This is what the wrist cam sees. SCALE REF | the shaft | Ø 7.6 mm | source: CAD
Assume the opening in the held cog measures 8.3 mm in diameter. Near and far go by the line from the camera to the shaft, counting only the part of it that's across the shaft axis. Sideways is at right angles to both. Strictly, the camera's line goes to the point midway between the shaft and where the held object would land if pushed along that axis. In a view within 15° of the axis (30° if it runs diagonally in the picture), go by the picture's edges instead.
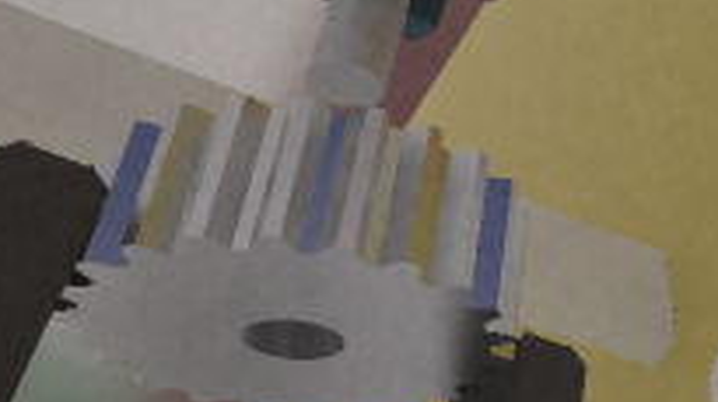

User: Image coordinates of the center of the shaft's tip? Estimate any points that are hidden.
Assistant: [345, 85]
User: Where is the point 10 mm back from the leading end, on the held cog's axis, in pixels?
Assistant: [300, 310]
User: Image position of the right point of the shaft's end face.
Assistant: [384, 94]
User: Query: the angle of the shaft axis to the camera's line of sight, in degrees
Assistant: 54.9
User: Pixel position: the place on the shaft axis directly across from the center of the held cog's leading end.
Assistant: [306, 214]
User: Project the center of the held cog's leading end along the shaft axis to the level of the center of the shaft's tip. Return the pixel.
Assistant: [362, 80]
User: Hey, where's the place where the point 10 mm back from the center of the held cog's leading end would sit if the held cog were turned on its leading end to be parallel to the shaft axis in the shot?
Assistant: [295, 309]
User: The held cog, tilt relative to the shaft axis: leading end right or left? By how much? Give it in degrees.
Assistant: 2.3° left
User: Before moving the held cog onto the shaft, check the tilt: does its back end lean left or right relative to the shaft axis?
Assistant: right
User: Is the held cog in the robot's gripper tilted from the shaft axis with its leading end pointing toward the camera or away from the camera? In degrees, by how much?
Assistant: 0.5° toward
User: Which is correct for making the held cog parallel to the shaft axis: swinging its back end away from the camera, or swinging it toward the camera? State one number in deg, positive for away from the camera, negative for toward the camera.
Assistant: -0.5
